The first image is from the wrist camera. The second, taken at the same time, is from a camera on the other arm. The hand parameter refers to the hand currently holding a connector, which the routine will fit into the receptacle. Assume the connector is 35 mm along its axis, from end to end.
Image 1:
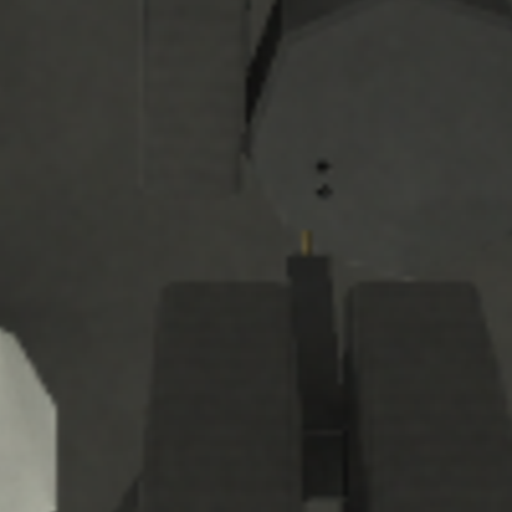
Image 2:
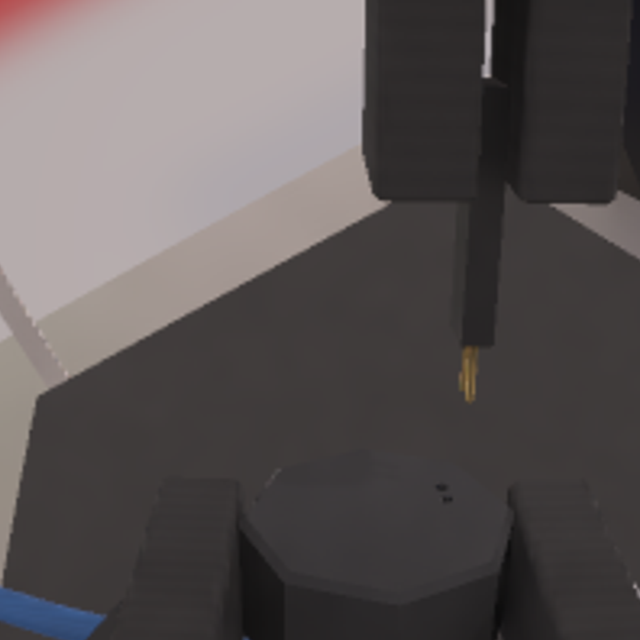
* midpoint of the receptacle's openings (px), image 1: x=323, y=179
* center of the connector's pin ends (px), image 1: x=306, y=247
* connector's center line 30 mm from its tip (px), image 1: x=319, y=431
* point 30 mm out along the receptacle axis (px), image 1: x=338, y=337
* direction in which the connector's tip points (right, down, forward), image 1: [0.00, -0.26, 0.96]
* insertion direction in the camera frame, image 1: [0.00, -0.26, 0.96]
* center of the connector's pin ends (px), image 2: x=467, y=394
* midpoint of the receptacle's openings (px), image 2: x=444, y=493
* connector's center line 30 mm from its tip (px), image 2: x=484, y=126
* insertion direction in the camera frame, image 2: [-0.03, 0.95, 0.31]
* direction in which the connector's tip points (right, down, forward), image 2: [-0.03, 0.95, 0.31]
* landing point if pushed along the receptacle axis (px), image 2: x=459, y=487
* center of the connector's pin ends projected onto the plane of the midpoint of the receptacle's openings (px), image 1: x=302, y=190
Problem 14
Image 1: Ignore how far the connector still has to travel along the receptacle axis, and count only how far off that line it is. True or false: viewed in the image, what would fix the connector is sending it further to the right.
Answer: True
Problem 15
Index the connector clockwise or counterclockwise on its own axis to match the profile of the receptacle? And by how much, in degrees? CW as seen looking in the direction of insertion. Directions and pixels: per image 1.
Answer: Hard to tell from this view: probably between 17° clockwise and 19° counterclockwise. I'd look again from closer, or from another side.
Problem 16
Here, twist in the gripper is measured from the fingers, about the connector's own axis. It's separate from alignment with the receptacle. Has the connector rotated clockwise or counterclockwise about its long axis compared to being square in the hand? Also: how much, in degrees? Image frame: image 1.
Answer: Can't tell exactly from this view: probably between 15° clockwise and 21° counterclockwise. A closer look or another angle would help.
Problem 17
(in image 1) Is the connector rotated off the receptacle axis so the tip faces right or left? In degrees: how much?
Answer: 0°
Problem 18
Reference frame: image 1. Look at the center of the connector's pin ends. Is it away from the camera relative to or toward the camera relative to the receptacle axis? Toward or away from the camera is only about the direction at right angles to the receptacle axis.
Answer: away
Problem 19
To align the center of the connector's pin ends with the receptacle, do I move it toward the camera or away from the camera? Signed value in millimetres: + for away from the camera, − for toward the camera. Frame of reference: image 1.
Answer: -0.9
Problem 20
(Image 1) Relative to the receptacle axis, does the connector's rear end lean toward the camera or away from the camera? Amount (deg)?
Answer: 0°
